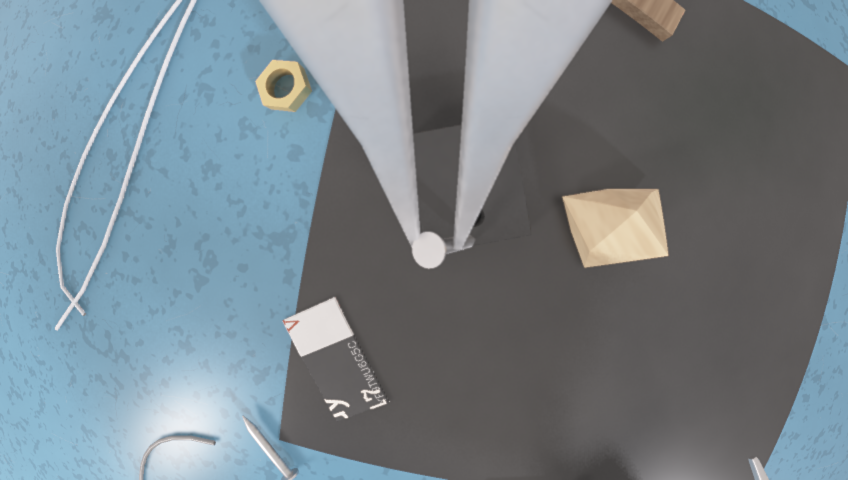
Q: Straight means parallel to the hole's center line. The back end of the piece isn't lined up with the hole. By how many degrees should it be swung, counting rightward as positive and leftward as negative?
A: +25.7°

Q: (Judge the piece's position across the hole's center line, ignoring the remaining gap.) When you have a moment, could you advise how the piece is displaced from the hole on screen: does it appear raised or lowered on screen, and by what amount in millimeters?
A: Lowered, 8.4 mm
